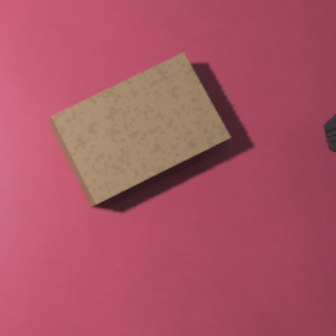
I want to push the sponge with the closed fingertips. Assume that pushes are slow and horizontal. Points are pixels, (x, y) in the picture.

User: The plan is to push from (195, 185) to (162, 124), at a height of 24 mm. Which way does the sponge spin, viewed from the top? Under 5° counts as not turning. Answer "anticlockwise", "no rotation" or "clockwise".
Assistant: anticlockwise
